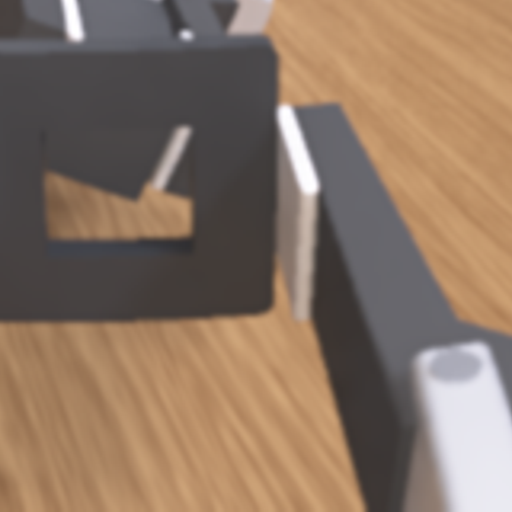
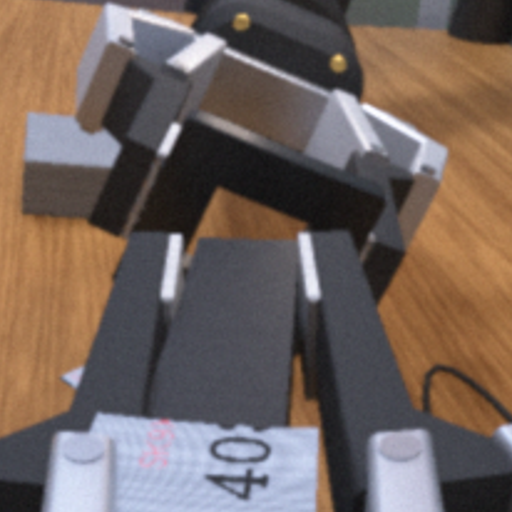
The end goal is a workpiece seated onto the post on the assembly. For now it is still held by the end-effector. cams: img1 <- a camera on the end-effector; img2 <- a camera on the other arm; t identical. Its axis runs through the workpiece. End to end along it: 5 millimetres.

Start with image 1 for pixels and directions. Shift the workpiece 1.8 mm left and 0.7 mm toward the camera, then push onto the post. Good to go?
No. Twist the workpiece 24 degrees clockwise, as seen from its back end. Then make that move, and slide it straight on.
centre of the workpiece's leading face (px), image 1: [118, 177]
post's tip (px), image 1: [105, 136]
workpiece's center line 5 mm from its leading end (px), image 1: [118, 193]
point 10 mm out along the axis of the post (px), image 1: [105, 164]
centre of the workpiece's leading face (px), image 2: [244, 246]
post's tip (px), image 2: [248, 280]
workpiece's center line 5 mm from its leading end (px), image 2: [247, 234]
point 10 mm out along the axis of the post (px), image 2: [253, 254]
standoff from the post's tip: 13.1 mm
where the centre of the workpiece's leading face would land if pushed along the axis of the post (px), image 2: [238, 280]
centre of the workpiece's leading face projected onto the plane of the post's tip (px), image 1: [117, 140]
